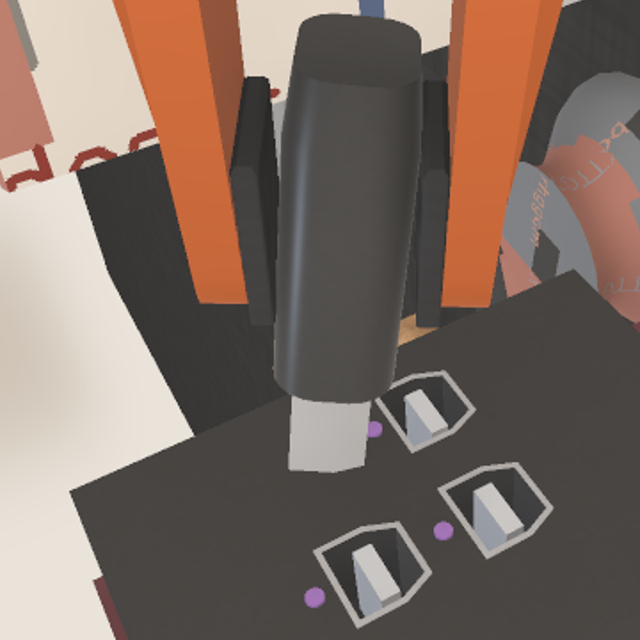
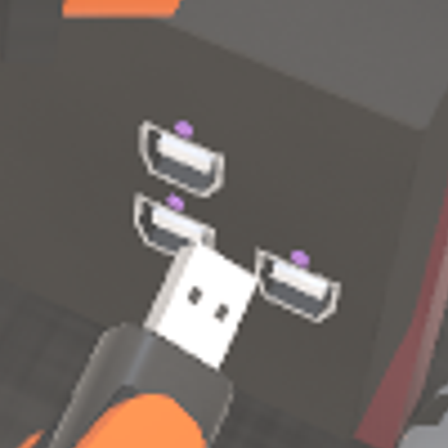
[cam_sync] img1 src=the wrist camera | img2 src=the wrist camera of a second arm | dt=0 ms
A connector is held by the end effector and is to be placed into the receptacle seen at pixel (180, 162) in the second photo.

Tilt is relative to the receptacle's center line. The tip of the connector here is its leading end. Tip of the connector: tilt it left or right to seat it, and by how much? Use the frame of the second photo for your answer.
Right by 5°

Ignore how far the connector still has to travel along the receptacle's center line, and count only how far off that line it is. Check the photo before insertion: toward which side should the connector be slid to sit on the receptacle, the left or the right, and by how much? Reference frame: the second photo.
The left, 8.7 mm

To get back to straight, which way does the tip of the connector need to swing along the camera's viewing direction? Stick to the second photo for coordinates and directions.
Away from the camera

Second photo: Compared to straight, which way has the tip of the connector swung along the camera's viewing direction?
Toward the camera

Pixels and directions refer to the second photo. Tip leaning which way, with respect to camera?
Toward the camera.

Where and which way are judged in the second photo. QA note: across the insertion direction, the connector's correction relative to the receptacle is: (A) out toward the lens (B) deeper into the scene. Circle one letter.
B

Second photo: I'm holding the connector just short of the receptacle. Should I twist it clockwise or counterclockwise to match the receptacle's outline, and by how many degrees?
Counterclockwise, 29 degrees.

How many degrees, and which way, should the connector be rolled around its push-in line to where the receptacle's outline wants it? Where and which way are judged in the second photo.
29° counterclockwise.

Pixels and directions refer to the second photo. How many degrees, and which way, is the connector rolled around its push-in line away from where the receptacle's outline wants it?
29° clockwise.
